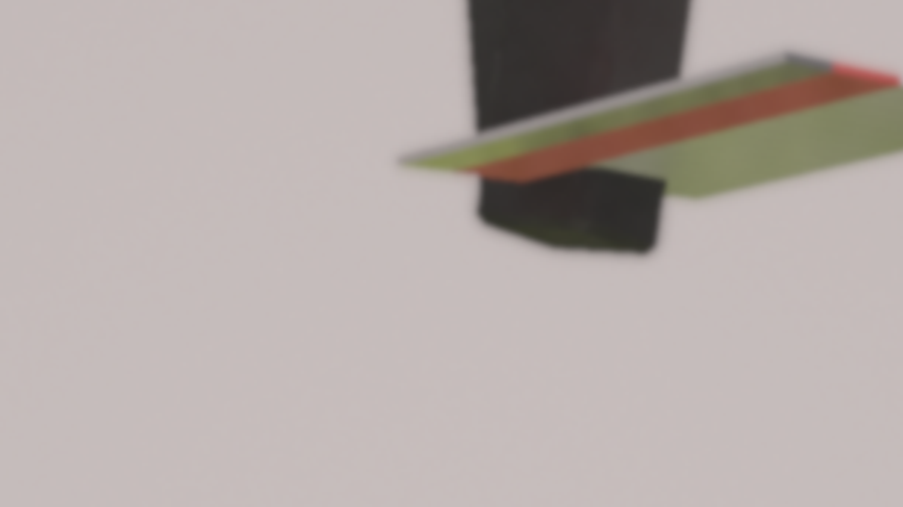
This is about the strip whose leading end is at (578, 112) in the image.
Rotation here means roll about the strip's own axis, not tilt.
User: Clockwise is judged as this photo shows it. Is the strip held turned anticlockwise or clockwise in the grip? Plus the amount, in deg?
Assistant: 13 deg anticlockwise

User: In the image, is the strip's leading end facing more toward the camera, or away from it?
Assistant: Toward

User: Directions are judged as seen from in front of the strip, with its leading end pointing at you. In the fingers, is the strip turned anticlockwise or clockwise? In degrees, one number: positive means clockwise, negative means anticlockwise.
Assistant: -13

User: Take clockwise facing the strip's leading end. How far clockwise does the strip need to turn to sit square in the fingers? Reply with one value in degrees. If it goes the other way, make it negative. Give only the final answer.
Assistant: 13

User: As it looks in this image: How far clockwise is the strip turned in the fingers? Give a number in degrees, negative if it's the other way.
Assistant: -13
